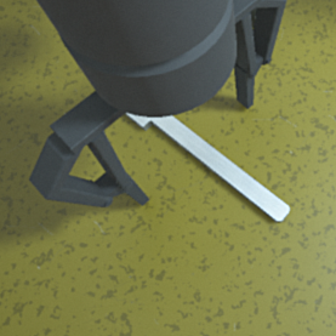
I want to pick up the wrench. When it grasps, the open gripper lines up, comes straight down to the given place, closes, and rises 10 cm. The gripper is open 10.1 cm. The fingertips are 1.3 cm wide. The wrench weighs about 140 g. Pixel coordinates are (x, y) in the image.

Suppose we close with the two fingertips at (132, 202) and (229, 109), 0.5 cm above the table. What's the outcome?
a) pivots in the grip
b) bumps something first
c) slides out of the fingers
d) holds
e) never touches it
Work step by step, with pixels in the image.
Way in: clear.
The fingers overlap it by 0.3 cm from their tips.
Width at the pads: 1.2 cm
Once gripped, the pads press on it head-on.
Weight: about 140 g
Center of mass: (196, 146), 0.3 cm horizontally from the middle of where it's gripped
The pads can hold that.
Answer: d
